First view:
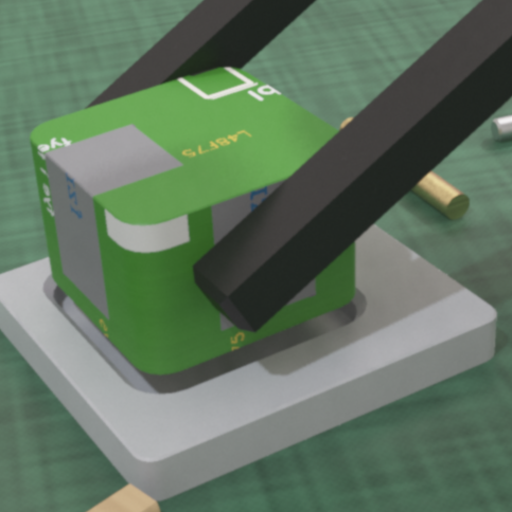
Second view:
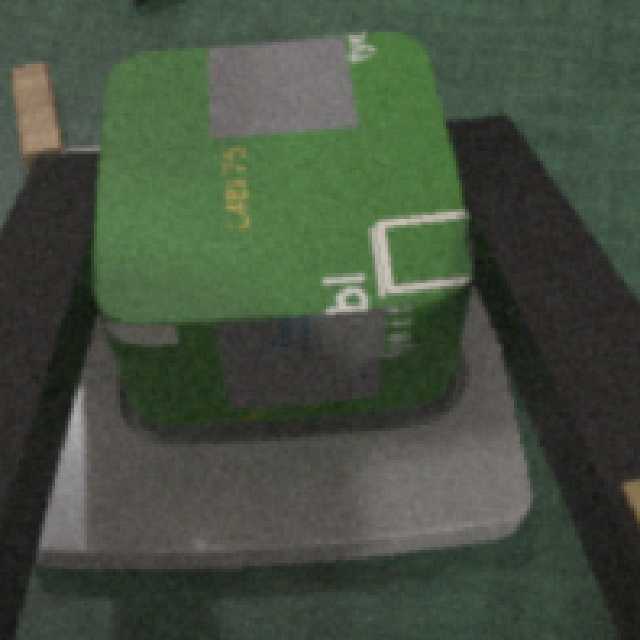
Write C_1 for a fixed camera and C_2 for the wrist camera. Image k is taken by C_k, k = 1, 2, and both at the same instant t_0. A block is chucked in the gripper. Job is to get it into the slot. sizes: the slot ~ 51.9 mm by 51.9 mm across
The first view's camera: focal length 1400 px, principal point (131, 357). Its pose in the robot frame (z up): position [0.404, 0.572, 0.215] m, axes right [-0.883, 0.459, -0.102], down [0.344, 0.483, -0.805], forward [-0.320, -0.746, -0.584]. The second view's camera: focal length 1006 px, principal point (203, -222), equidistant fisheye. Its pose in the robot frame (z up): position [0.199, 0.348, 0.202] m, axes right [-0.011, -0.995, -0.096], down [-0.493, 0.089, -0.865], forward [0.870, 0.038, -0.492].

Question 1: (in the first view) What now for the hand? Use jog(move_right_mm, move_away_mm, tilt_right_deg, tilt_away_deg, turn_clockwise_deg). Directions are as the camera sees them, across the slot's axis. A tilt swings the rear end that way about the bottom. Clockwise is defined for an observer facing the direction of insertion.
jog(-0.1, 0.1, 0, 0, 0)
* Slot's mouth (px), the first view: (200, 293)
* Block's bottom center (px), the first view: (199, 282)
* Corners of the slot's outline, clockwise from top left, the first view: (41, 279), (241, 207), (371, 308), (150, 396)
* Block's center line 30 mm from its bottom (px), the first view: (188, 157)
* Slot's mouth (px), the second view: (285, 293)
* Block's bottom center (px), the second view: (284, 285)
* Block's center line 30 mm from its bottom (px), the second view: (276, 182)
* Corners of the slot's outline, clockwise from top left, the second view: (138, 186), (414, 163), (461, 408), (128, 435)
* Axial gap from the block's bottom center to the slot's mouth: 2.8 mm
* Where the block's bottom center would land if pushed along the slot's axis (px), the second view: (285, 293)
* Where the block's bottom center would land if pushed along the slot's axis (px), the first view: (200, 293)
